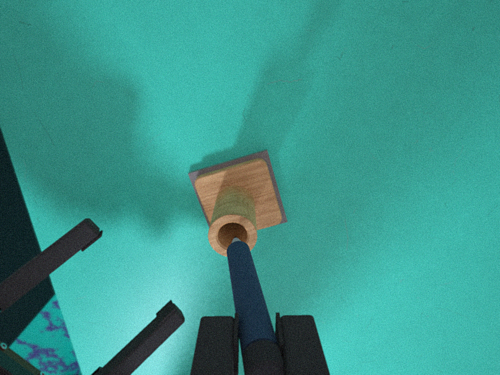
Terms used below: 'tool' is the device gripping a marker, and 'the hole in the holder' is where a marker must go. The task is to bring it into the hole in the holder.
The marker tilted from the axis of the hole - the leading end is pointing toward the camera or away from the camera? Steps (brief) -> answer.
Leading end at [235, 237]
50 mm back along its center line: [245, 284]
If it were straight, that would be at [231, 290]
The difference has a component of 5.7 px toward the camera
At about 1.69 px/mm, that's 5.7 / 1.69 = 3.4 mm
Its rear end leans asin(3.4 / 50) = 4° that way, so its leading end points away from the camera
Final answer: away
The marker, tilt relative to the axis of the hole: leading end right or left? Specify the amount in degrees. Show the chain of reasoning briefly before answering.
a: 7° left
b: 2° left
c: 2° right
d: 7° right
Leading end at [235, 237]
50 mm back along its center line: [245, 284]
If it were straight, that would be at [231, 290]
The difference has a component of 13.2 px right
At about 2.07 px/mm, that's 13.2 / 2.07 = 6.4 mm
Its rear end leans asin(6.4 / 50) = 7° that way, so its leading end points left
Final answer: a
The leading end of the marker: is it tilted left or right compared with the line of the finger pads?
left
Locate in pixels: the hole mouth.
[232, 236]
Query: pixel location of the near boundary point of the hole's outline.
[233, 223]
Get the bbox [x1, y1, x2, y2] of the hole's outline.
[217, 223, 247, 249]
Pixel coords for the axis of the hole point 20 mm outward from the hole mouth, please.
[231, 254]
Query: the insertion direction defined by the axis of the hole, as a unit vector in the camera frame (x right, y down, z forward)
[-0.02, -0.35, 0.94]
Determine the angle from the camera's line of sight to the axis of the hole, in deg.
30
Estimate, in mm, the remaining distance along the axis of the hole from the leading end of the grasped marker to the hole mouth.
0.2 mm
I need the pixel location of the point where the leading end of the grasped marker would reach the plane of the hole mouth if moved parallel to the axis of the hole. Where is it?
[235, 237]
